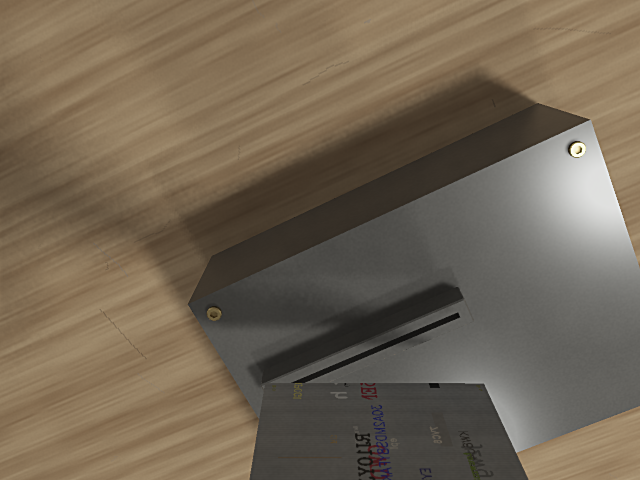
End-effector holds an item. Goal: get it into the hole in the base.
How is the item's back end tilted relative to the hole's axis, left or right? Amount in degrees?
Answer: 0 degrees
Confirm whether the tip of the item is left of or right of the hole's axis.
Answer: right
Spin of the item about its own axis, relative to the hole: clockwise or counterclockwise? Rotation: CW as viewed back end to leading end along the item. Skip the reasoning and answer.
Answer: clockwise
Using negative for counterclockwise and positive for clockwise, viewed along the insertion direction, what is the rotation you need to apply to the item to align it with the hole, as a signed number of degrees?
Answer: -26°
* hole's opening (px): (365, 354)
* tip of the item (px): (374, 384)
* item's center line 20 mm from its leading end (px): (382, 436)
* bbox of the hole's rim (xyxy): [276, 313, 458, 393]
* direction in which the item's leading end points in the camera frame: [0.00, -0.33, 0.94]
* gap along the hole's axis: 14.9 mm
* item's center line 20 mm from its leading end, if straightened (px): (382, 436)
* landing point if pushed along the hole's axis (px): (369, 353)
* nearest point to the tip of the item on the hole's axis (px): (369, 385)
